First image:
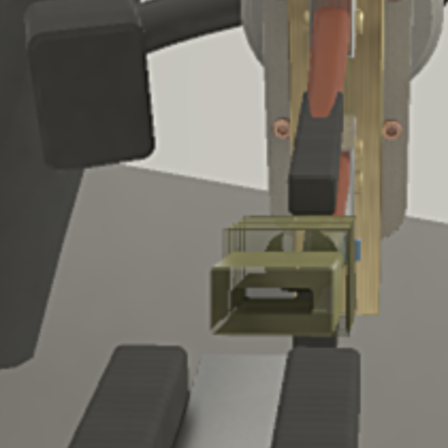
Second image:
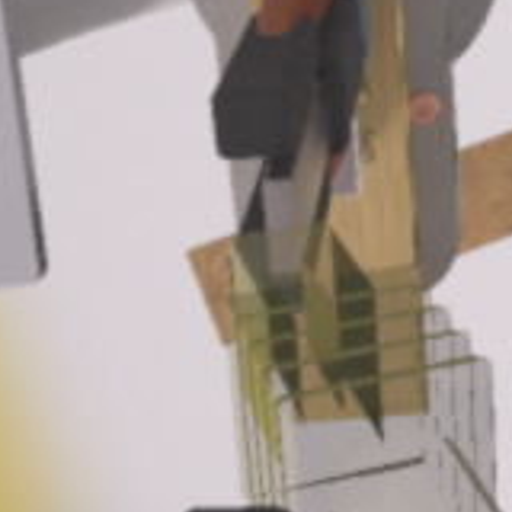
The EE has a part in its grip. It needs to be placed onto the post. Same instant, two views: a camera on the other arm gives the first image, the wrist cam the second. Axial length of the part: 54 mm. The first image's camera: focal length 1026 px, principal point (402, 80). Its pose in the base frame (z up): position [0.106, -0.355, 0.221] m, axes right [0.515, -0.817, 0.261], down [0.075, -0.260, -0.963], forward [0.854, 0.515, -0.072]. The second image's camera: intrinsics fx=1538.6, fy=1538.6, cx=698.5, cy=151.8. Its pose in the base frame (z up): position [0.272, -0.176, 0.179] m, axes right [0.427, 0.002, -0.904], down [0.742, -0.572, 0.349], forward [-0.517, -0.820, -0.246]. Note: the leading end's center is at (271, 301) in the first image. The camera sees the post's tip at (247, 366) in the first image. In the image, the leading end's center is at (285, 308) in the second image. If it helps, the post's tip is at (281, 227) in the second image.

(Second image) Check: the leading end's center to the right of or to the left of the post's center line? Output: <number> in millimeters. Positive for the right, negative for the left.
2
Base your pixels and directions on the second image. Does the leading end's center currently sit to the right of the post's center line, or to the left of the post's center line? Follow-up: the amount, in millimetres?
2 mm right
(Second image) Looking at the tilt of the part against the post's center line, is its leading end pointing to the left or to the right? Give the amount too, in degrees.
18 degrees left
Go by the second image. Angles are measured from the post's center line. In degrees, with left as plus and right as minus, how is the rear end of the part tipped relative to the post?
-18°
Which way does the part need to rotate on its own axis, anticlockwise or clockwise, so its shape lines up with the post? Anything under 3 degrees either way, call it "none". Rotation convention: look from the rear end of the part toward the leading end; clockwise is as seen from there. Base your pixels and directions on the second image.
none
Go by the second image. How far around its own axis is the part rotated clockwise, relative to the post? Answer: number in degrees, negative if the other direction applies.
1
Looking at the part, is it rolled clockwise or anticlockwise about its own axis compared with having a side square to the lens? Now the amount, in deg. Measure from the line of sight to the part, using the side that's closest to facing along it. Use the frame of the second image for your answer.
22 degrees clockwise
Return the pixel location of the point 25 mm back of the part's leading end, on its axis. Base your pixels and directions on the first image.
(296, 268)
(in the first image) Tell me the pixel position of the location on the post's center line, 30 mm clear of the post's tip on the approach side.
(279, 235)
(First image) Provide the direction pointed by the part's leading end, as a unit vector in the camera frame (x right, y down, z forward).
[-0.01, -0.03, -1.00]
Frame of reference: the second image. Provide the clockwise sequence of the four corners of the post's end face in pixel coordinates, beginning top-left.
(261, 181), (291, 179), (300, 272), (271, 274)
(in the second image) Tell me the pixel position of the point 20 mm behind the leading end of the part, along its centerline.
(352, 422)
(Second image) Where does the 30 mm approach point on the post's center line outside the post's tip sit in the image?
(237, 382)
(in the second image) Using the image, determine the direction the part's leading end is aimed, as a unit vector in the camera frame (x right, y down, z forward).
[-0.46, -0.32, 0.83]
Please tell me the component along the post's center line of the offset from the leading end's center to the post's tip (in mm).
17
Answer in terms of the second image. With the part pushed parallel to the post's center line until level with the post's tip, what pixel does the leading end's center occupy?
(305, 230)
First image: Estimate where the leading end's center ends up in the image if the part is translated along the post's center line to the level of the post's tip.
(252, 384)
